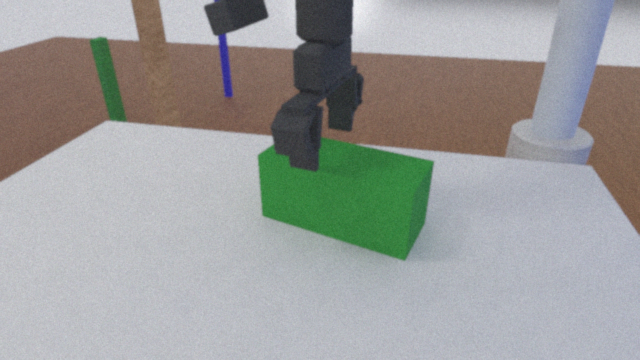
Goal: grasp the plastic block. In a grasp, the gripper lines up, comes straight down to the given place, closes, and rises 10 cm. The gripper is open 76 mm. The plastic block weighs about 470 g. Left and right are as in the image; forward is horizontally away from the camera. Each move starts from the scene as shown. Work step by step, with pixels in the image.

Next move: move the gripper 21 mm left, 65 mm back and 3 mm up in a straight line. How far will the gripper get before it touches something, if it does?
Path of the gripper's tip: (323, 146) to (295, 180)
Height above the table: 70 mm to 74 mm
Nothing is in the way.
Answer: All the way

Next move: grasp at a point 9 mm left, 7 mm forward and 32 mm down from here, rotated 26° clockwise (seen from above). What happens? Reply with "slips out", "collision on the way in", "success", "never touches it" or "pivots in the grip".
Open fingertips: (279, 189) and (343, 162)
Their height above the table: 38 mm
Way in: clear.
The fingers overlap it by 26 mm from their tips.
Width at the pads: 70 mm
Once gripped, the pads press on it about 15° from head-on.
Weight: about 470 g
Center of mass: (343, 190), 31 mm horizontally from the middle of where it's gripped
That's more twist than the pads can resist.
Answer: pivots in the grip

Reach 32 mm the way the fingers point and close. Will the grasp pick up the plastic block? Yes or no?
Open fingertips: (306, 200) and (338, 161)
Their height above the table: 38 mm
Way in: clear.
The fingers overlap it by 26 mm from their tips.
Width at the pads: 60 mm
Once gripped, the pads press on it about 5° from head-on.
Weight: about 470 g
Center of mass: (343, 190), 20 mm horizontally from the middle of where it's gripped
The pads can hold that.
Answer: Yes
